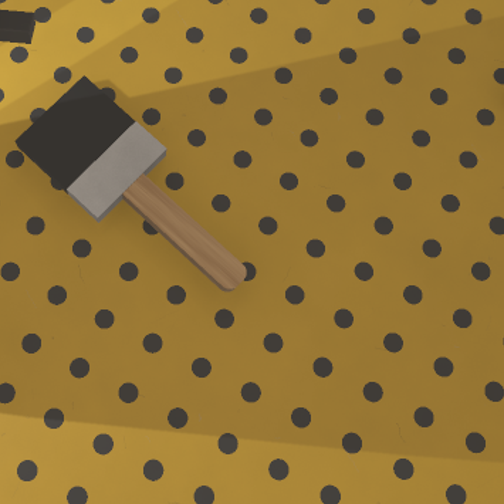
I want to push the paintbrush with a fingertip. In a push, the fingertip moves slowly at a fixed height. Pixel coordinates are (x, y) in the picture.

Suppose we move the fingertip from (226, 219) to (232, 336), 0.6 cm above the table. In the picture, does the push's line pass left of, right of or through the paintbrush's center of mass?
Right of it

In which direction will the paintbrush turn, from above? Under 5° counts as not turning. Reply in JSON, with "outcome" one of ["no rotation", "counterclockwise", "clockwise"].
{"outcome": "clockwise"}
